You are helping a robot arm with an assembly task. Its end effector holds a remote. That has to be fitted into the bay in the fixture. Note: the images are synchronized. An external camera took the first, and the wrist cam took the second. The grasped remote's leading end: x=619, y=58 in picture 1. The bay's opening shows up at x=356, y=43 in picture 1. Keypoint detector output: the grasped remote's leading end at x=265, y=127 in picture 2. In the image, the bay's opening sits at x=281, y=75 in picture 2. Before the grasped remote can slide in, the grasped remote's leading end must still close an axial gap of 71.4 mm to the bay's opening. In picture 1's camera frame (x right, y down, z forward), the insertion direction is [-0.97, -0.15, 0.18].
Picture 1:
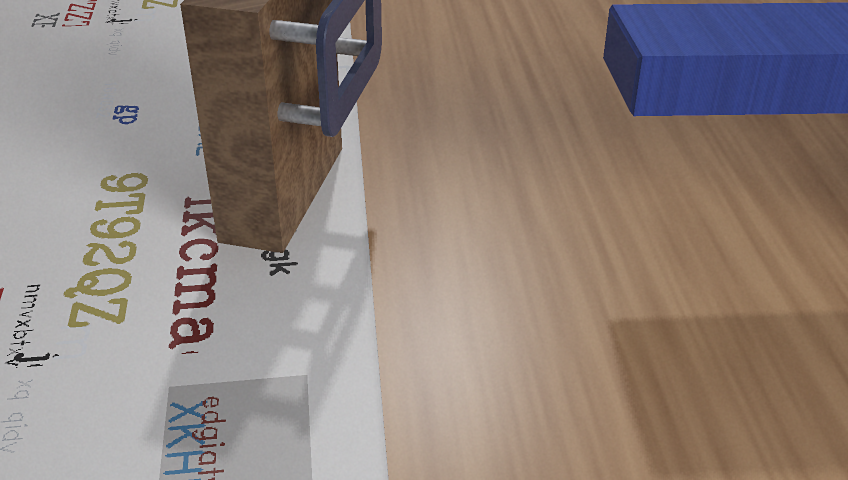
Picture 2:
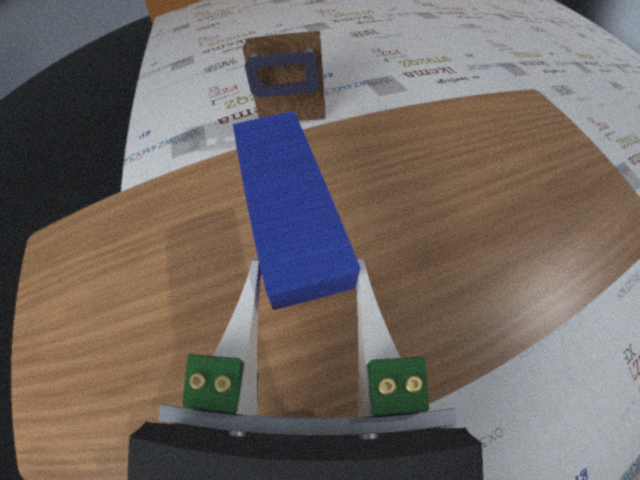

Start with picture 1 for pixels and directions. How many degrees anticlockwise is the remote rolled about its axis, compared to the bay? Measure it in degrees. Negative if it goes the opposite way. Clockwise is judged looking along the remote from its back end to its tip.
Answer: -4
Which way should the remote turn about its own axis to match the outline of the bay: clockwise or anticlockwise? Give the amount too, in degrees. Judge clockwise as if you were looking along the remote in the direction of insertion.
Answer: Anticlockwise, 4 degrees
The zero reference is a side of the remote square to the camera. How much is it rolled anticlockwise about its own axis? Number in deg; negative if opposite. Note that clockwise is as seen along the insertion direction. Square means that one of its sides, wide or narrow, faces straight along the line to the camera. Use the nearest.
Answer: 24
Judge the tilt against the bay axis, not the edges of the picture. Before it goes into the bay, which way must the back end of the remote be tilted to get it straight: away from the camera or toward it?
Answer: The back end must be tilted 15° toward the camera.
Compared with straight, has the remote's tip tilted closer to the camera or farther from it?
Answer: Closer to the camera.
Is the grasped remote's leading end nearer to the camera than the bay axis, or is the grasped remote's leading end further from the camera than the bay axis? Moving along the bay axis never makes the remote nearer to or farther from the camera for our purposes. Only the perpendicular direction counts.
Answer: Nearer
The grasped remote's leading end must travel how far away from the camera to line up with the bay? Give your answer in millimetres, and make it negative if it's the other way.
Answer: 4
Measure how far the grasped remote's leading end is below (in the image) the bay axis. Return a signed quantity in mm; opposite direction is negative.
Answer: -4
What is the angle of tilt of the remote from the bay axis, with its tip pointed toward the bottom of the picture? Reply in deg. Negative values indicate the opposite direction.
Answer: 7
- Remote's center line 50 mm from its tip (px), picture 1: x=808, y=56
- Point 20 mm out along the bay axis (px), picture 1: x=426, y=51
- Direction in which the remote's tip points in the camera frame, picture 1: [-1.00, 0.02, -0.05]
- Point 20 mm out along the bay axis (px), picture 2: x=279, y=88
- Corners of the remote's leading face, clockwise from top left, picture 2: x=234, y=124, x=292, y=111, x=294, y=131, x=238, y=143
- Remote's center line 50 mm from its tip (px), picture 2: x=284, y=192
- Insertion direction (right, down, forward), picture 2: [0.00, -0.85, 0.53]
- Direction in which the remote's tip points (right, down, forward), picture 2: [-0.29, -0.81, 0.52]
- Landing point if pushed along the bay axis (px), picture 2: x=277, y=69
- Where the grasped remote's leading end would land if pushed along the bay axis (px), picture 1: x=353, y=27
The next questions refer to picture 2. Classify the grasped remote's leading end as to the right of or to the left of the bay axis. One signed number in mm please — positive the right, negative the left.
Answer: -4
